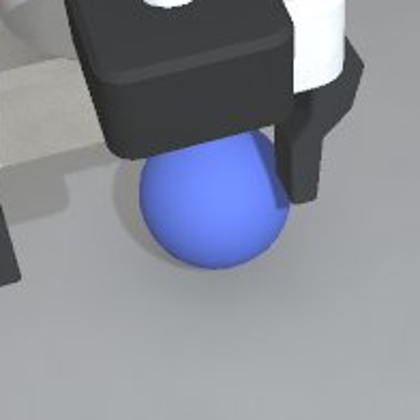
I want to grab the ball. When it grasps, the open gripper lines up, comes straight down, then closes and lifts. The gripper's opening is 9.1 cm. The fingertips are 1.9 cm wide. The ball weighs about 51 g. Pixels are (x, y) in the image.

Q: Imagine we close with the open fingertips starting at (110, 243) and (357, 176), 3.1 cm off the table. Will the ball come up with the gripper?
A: Yes.
